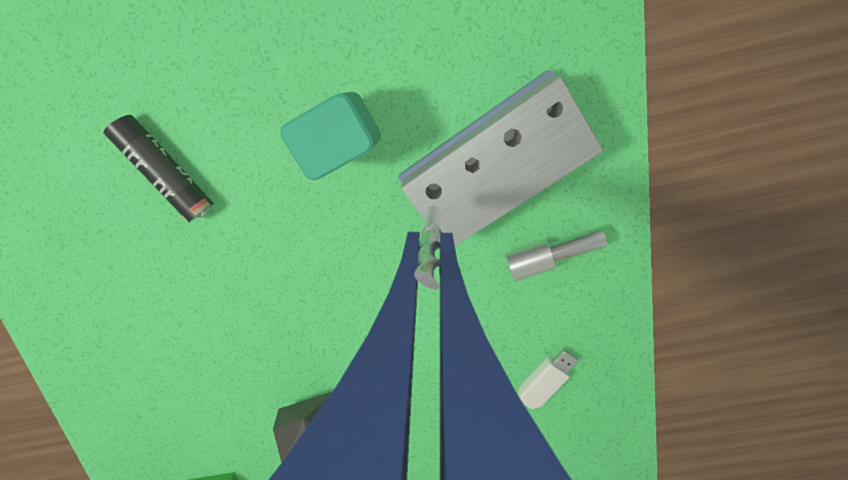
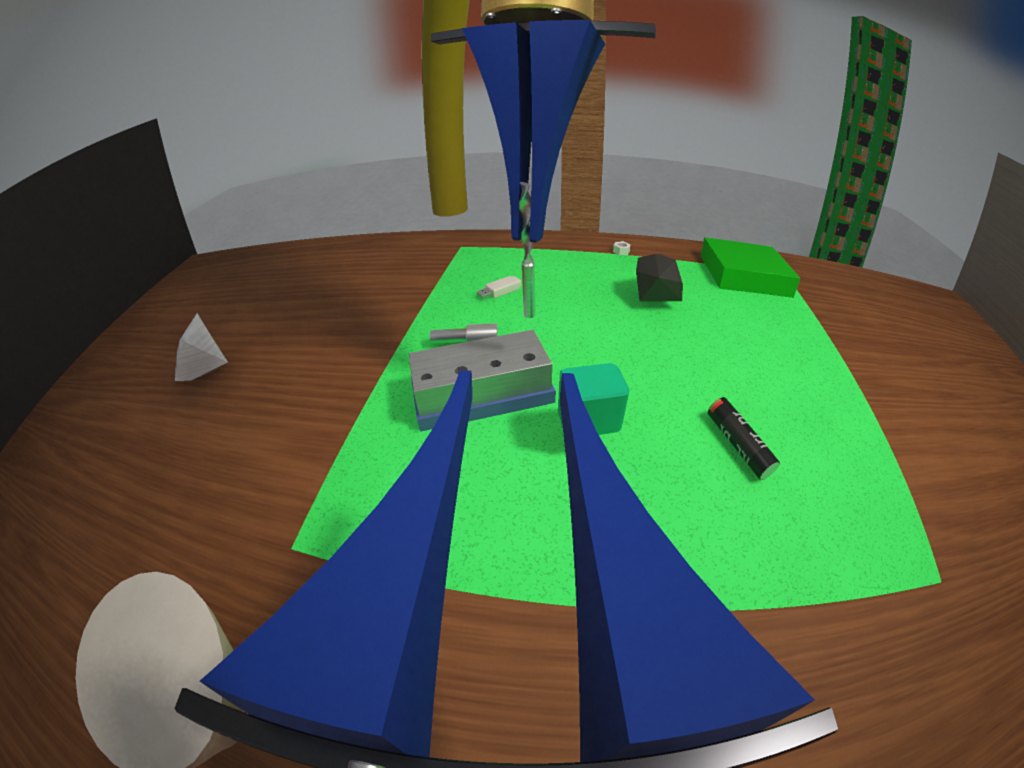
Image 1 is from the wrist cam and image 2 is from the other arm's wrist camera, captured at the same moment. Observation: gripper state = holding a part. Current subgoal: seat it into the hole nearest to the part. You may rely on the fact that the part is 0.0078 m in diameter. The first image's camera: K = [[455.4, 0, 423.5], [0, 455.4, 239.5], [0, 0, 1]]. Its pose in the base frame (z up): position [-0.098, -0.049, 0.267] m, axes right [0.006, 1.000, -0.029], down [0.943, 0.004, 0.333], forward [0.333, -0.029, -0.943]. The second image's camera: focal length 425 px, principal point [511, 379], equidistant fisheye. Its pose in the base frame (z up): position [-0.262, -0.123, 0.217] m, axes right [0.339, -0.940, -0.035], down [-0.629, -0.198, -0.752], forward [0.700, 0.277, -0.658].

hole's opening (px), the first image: [433, 191]
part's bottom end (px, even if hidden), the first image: [433, 214]
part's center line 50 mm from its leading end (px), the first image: [430, 242]
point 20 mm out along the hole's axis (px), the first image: [433, 201]
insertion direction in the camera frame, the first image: [0.03, -0.33, 0.94]
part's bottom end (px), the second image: [529, 315]
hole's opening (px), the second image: [529, 357]
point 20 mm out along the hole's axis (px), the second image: [528, 333]
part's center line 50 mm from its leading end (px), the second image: [527, 247]
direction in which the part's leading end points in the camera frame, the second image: [0.05, 0.69, 0.72]
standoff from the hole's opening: 32.2 mm
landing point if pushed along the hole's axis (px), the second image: [530, 354]
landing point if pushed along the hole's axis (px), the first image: [434, 196]
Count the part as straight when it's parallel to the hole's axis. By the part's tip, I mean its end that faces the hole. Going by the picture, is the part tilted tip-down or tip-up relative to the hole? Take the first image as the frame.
tip-down
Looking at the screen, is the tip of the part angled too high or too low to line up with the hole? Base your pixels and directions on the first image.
Too low
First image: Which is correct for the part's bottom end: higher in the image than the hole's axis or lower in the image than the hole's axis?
lower
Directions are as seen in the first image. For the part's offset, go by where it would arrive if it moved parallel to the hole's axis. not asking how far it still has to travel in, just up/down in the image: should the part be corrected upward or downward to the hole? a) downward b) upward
b
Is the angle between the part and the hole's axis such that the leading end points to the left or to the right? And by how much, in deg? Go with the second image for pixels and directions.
right, 1°
